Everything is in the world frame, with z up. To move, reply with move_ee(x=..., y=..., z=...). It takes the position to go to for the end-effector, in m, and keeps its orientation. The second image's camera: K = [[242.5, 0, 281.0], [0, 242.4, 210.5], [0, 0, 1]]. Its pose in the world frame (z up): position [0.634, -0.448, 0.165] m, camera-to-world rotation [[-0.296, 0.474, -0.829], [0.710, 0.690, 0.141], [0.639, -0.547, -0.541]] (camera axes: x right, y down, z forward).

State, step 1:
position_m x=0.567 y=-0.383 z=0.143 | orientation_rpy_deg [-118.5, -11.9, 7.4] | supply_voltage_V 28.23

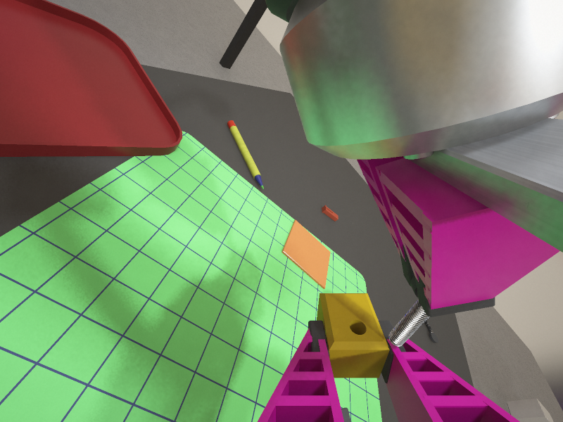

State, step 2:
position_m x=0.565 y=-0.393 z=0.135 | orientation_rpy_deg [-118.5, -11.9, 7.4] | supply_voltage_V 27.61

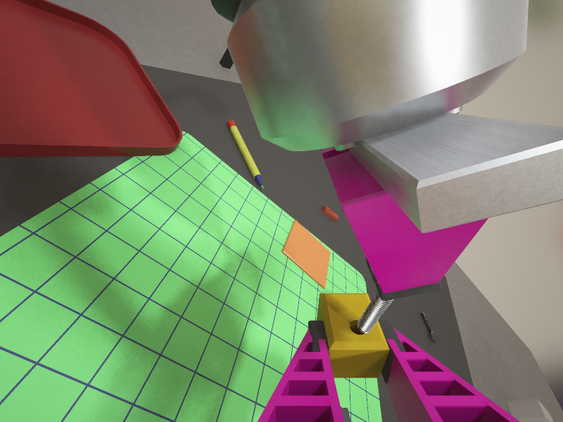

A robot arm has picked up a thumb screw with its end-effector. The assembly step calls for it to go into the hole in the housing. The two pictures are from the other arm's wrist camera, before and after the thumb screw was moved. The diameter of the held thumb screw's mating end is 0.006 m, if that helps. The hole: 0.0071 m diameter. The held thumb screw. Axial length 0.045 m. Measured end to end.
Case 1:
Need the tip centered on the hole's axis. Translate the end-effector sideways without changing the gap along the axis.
move_ee(x=0.565, y=-0.395, z=0.134)
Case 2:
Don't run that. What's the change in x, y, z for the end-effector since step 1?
x=-0.002 y=-0.010 z=-0.008
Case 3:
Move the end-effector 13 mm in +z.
move_ee(x=0.565, y=-0.393, z=0.148)
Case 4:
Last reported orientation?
[-118.5, -11.9, 7.4]
